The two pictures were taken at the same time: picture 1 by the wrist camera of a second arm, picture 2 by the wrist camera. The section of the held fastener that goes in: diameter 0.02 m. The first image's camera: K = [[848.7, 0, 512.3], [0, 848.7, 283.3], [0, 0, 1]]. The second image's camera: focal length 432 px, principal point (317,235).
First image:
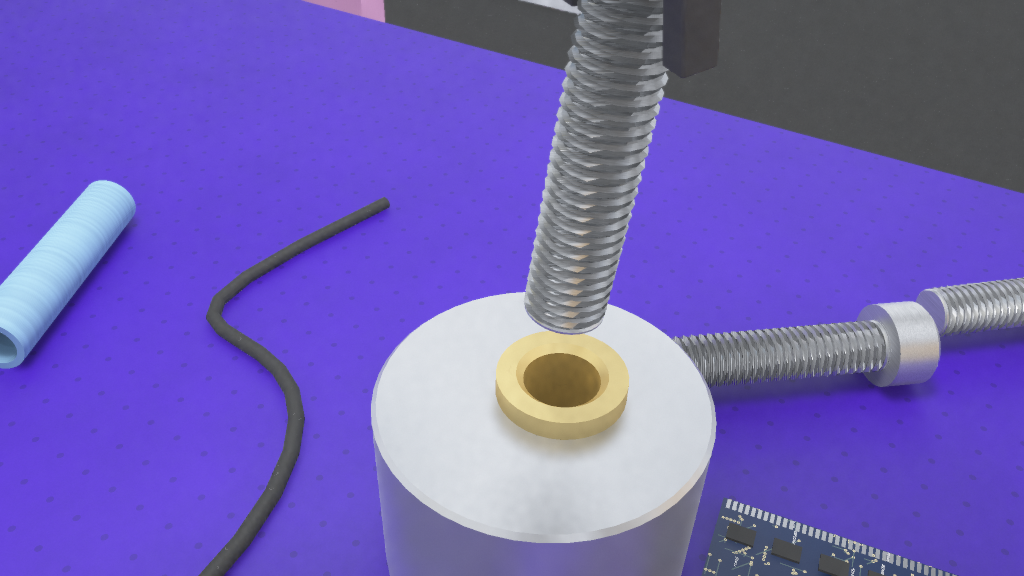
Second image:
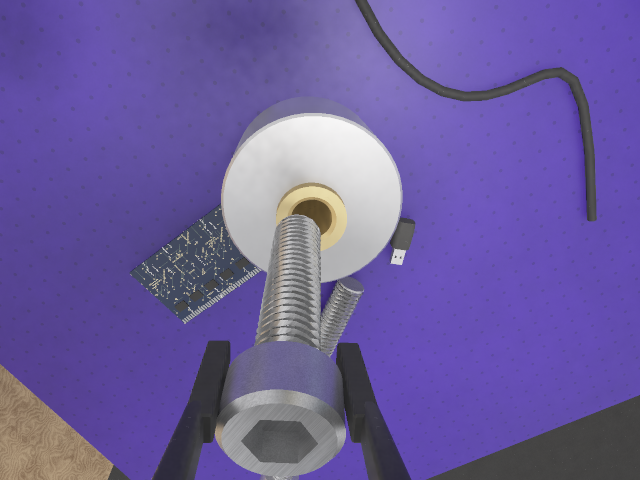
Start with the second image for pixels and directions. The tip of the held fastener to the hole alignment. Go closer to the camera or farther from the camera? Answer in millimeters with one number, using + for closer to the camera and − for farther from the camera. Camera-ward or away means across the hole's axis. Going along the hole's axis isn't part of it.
-7.3

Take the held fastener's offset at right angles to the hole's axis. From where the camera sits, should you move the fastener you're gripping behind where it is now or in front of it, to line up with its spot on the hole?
Behind

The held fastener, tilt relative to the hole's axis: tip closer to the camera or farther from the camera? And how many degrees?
closer, 5 degrees

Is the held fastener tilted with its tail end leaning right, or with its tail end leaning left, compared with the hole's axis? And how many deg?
left, 4 degrees

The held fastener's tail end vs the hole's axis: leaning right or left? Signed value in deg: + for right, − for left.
-4

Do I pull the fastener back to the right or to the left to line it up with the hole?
right
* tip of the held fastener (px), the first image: (563,309)
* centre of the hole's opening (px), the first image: (562,373)
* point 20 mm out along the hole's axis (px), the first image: (567,316)
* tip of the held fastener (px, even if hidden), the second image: (297,234)
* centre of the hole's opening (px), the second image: (311,220)
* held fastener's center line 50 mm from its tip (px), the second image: (291,309)
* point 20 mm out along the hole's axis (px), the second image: (313,237)
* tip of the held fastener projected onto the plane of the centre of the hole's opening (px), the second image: (296,208)
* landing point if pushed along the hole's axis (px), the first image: (556,400)
